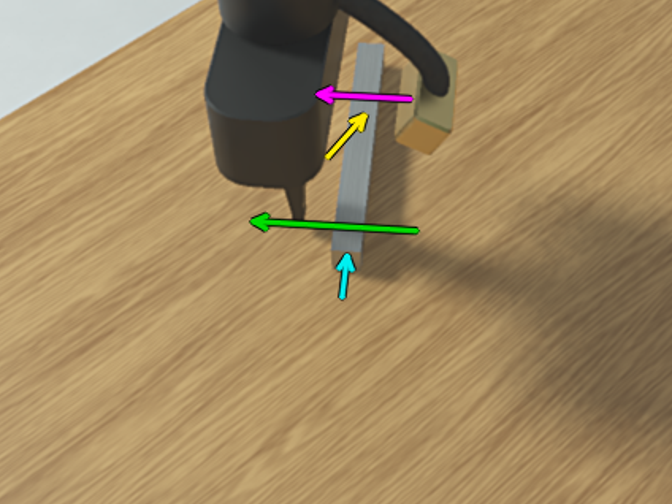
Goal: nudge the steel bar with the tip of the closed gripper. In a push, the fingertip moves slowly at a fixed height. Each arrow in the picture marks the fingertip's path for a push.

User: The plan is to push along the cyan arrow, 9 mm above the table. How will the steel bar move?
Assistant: It slides along with almost no turn.
